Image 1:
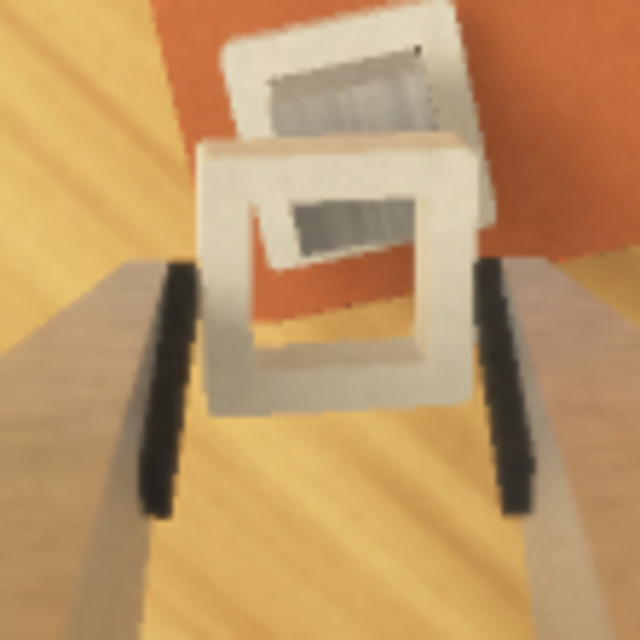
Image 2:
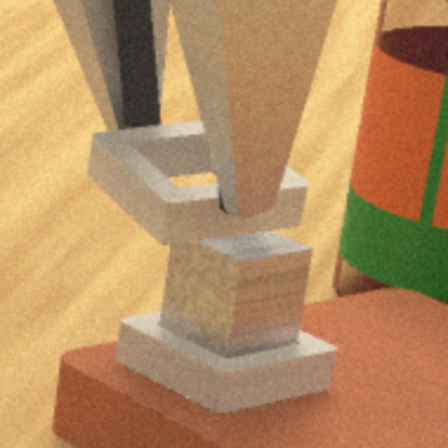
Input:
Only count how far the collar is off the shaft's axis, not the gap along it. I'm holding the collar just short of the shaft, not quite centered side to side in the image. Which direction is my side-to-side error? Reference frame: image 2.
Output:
Leftward.
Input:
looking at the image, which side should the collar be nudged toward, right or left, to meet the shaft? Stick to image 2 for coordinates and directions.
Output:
right
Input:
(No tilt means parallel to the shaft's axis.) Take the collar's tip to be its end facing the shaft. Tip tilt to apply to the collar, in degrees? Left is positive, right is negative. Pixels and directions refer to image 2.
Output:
-2°
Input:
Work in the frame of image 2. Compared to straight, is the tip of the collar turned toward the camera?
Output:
No
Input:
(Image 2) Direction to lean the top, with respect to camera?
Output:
Away from the camera.
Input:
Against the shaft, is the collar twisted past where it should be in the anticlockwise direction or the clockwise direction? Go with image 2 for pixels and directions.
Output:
clockwise
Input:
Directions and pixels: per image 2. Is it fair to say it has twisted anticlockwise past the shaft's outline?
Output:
No
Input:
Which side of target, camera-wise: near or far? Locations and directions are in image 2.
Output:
Near.
